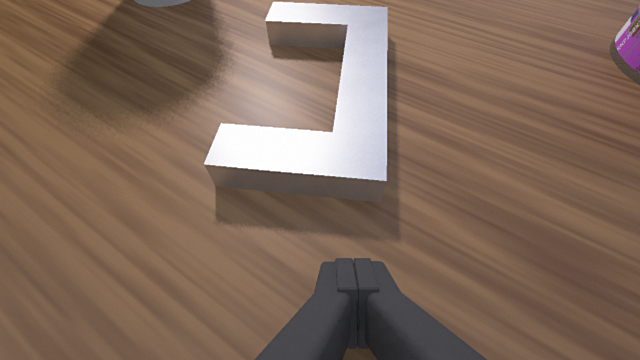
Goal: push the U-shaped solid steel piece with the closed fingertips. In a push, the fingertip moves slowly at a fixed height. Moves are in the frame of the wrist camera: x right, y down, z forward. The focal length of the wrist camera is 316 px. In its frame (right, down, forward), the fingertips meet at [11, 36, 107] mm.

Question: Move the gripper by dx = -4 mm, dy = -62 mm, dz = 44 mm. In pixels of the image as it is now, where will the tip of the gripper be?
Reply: [335, 125]

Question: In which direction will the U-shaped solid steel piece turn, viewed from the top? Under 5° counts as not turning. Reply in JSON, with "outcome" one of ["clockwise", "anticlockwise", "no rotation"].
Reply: {"outcome": "no rotation"}
